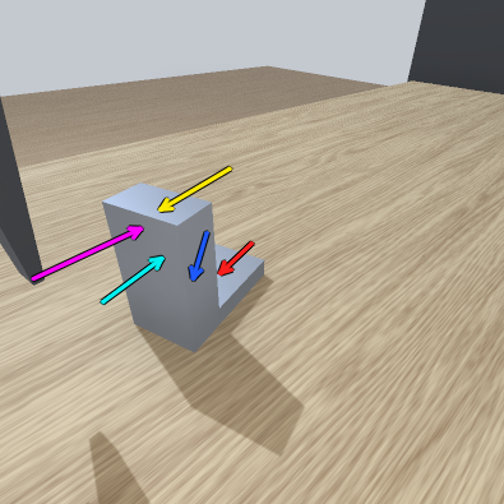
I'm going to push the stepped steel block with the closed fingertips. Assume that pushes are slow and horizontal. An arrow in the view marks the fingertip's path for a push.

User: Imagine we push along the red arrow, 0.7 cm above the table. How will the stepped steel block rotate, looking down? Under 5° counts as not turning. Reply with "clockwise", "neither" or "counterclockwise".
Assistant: neither
